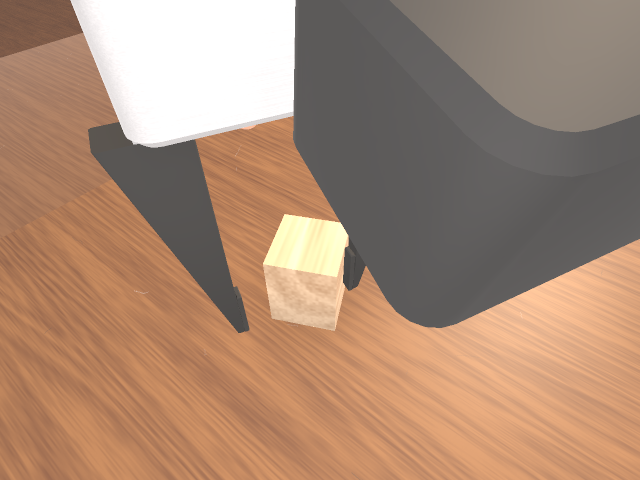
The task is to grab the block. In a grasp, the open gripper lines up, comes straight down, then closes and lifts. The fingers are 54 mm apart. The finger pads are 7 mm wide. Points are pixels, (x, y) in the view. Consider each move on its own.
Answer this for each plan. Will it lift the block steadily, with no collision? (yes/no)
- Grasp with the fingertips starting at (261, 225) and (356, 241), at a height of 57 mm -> no
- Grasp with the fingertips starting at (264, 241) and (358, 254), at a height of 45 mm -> yes
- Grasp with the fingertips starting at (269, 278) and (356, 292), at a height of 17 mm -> yes
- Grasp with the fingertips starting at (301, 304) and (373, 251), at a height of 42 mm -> no
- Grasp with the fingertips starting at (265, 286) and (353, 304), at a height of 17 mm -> yes
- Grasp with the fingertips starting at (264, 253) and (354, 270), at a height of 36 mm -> yes
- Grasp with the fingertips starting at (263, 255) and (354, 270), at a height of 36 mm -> yes
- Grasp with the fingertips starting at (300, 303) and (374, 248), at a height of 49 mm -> no
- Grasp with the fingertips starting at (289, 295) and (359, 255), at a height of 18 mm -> no
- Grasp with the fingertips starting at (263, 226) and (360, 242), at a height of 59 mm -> no
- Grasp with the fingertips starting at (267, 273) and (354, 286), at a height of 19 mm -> yes
